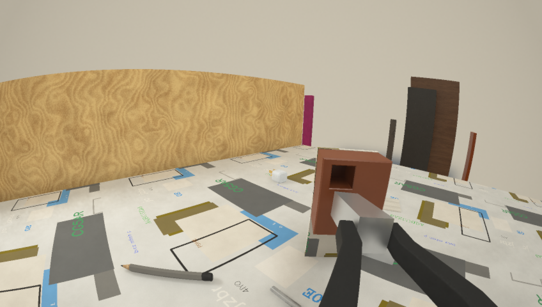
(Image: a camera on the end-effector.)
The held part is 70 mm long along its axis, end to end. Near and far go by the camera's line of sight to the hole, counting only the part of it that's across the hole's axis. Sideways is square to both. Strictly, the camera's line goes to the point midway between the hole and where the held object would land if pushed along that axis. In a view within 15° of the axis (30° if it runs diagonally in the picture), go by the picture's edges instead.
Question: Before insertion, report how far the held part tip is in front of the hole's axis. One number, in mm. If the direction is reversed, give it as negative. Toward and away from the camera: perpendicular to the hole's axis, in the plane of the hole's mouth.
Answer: -16
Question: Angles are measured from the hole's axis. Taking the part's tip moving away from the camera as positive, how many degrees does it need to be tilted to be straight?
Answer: -11°
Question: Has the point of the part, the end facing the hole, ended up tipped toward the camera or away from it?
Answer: Away from it
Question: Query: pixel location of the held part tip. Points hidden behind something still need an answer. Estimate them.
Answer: (344, 204)
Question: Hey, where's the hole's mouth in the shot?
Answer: (342, 177)
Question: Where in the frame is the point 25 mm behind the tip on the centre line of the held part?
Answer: (352, 212)
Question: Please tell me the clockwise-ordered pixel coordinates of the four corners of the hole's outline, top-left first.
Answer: (332, 165), (355, 166), (352, 189), (329, 188)
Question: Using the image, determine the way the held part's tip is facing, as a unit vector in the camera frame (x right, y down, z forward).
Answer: [0.11, -0.01, 0.99]
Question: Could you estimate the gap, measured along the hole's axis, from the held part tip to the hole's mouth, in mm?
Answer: 16
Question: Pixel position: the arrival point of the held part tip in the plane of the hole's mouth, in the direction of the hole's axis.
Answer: (340, 196)
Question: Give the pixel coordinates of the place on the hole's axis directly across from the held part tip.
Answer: (346, 184)
